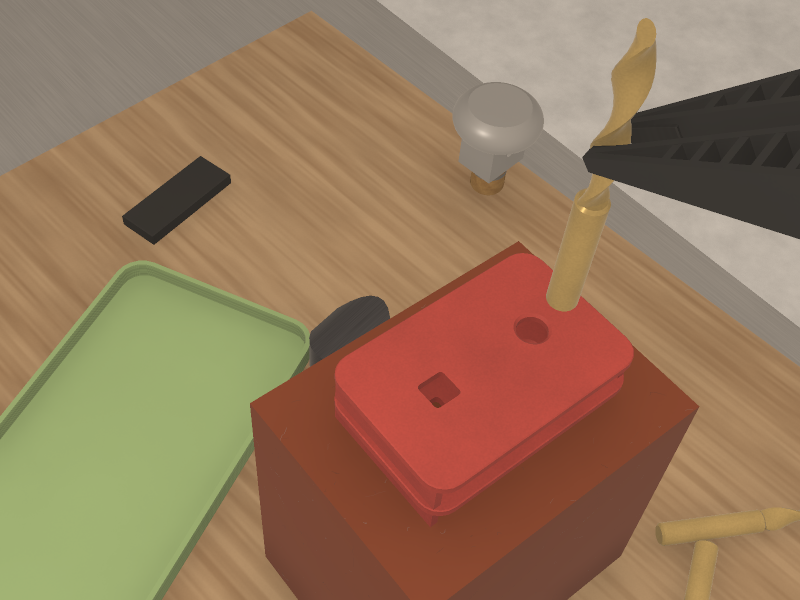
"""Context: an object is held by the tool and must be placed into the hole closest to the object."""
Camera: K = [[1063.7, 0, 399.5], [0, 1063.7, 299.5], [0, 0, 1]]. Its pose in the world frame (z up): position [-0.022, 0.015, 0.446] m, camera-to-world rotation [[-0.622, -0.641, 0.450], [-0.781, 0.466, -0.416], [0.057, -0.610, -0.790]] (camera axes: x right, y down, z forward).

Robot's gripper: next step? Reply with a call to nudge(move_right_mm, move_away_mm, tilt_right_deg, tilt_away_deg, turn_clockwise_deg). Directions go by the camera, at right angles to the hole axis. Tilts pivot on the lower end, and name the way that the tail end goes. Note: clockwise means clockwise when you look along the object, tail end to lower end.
nudge(-6.6, 3.8, -1, 3, 0)

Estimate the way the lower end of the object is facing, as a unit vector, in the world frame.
[0.04, -0.03, -1.00]

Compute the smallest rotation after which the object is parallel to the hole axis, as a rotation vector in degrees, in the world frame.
[2, 2, 0]

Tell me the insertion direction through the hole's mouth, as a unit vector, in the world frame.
[0.00, 0.00, -1.00]
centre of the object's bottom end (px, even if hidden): (561, 299)
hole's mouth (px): (532, 328)
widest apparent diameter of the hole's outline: 33 px
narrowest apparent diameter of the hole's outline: 26 px
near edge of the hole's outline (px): (529, 341)
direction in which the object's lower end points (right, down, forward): [-0.06, 0.57, 0.82]
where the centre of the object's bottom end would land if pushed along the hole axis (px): (549, 342)
